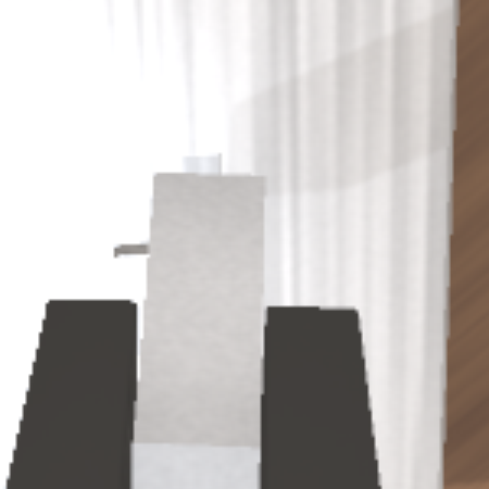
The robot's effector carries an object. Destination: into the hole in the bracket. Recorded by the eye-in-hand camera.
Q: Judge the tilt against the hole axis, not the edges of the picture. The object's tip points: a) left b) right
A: b
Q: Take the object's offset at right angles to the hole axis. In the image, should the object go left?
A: Yes
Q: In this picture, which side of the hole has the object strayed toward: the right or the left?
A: It has strayed toward the right.
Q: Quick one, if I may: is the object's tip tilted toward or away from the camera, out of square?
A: Toward
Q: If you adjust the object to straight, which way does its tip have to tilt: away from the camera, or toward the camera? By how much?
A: Away from the camera, 2 degrees
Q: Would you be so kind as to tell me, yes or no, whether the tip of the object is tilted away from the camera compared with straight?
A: No
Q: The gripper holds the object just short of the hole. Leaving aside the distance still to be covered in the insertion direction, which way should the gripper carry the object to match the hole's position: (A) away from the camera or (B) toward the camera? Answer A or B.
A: A
